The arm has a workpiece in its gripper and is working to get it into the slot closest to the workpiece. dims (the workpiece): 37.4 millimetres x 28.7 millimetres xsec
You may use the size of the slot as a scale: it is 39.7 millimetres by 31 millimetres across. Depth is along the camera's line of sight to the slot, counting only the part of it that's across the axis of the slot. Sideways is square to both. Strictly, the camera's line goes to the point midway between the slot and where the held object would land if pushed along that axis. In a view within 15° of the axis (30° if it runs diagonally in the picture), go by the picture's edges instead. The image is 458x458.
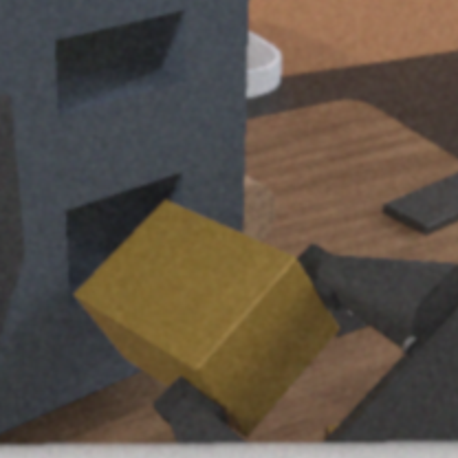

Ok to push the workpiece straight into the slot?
No. Swing the workpiece's tail end 5.7° toward the bottom of the picture and 6.5° further from the camera, pivoting on its tip. Turn it 28.6° clockwise, as seen from its tail end. Move the workpiece 6.3 mm toward the top of the picture and 6.9 mm nearer to the camera. Then push it straight in.
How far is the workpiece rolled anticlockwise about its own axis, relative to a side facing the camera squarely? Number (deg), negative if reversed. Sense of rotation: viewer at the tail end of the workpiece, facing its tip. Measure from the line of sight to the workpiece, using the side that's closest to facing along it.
-19.5
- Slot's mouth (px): (126, 238)
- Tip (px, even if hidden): (144, 278)
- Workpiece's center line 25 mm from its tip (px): (195, 306)
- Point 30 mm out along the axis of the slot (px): (188, 283)
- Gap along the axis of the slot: 8.7 mm
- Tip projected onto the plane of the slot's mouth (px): (127, 265)
